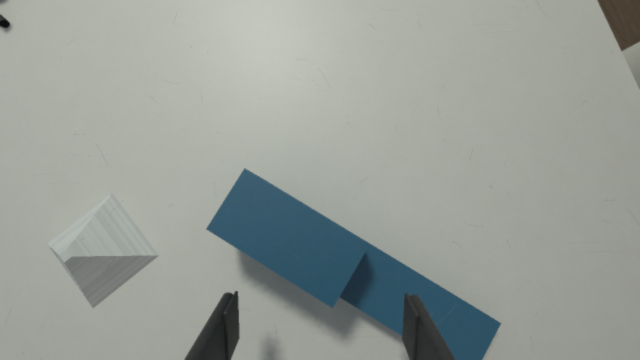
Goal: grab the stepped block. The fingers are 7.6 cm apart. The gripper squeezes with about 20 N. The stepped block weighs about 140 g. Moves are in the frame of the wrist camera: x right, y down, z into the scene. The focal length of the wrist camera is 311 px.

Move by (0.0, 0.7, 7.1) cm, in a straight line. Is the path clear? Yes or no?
No

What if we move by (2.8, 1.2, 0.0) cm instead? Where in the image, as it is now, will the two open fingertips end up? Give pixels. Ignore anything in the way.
(299, 340) and (463, 342)
